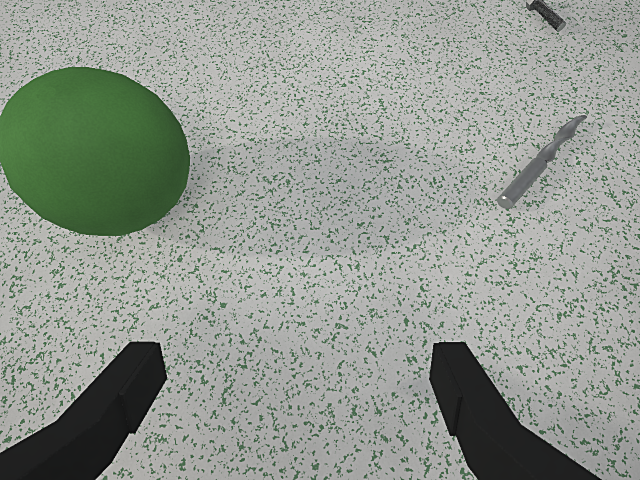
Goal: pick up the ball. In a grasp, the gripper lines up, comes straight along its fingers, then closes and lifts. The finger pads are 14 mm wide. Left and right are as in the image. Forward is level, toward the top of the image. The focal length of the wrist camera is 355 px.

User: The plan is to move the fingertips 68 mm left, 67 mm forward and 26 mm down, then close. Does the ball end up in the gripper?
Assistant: No.

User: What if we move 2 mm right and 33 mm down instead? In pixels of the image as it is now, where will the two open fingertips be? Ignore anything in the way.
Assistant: [203, 368] and [412, 368]

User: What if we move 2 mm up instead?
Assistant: [161, 359] and [432, 360]

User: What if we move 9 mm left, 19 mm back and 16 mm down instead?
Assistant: [146, 423] and [396, 425]
